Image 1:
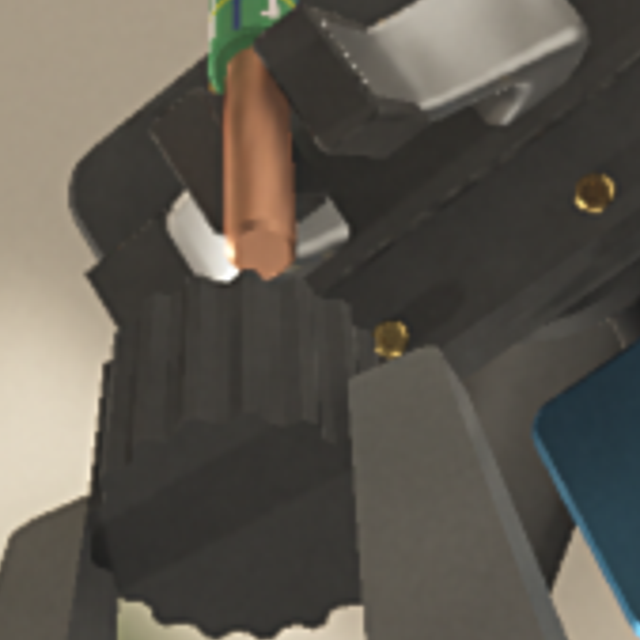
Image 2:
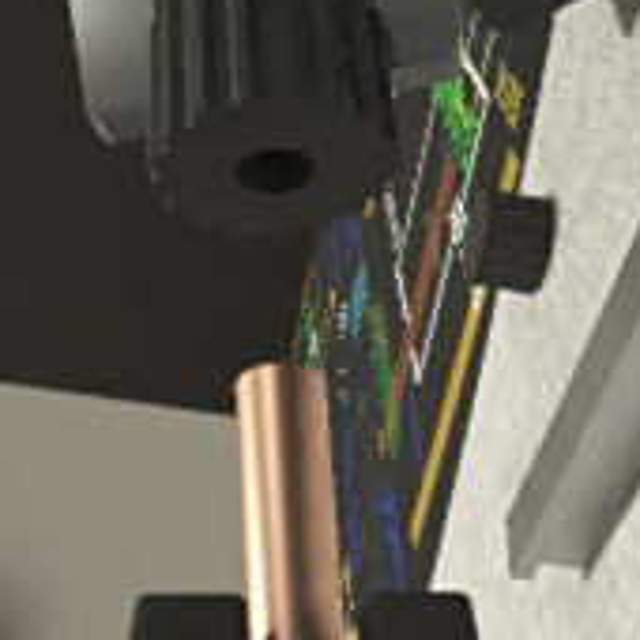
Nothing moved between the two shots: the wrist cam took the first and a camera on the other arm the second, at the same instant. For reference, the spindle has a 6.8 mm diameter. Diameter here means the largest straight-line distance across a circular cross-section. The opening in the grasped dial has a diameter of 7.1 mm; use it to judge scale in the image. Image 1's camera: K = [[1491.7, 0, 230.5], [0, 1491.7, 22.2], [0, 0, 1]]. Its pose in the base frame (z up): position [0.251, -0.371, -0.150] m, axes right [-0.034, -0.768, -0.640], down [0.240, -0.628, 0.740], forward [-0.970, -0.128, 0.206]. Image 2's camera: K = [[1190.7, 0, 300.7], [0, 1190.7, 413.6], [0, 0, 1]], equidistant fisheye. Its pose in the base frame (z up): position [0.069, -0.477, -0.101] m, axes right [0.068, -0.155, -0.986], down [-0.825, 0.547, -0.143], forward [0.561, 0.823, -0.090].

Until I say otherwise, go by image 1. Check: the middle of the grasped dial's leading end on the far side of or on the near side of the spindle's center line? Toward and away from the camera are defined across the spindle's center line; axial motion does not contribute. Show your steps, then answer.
Image 1: leading end at (243, 381), spindle at (261, 253)
Image 2: leading end at (275, 171), spindle at (280, 375)
Let g be the gap along the axis, d the offset away from image 1's camera, and s the offset to the right in image 1
s ≈ -1.7 mm
In image 1 it looks 9.9 mm out along the axis: 0.59 g + 0.81 d + 0.01 s = 9.9
In image 2 it looks 17.8 mm out along the axis: 0.91 g + 0.32 d + 0.27 s = 17.8
Solving: g = 21.2 mm, d = -3.2 mm
Final answer: Near side

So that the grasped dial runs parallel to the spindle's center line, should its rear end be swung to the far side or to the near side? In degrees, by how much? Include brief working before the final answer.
Leading end at (243, 381)
10 mm back along its center line: (244, 476)
If it were straight, that would be at (243, 474)
The difference has a component of 2.0 px to the far side
At about 10.33 px/mm, that's 2.0 / 10.33 = 0.2 mm
Its rear end leans asin(0.2 / 10) = 1° that way, so its leading end points to the near side
Final answer: 1° to the near side

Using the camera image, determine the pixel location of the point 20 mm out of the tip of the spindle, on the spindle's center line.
(265, 401)

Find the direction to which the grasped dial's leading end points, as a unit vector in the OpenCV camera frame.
[0.00, -0.48, 0.88]

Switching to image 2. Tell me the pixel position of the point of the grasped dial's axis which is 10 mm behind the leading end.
(268, 82)

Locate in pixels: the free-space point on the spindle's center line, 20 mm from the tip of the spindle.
(267, 160)

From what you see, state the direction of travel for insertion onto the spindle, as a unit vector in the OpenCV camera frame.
[0.06, 0.92, -0.39]

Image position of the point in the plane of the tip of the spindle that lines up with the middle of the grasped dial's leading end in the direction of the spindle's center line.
(290, 393)

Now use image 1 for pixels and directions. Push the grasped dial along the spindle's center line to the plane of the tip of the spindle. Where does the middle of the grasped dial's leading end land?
(241, 225)
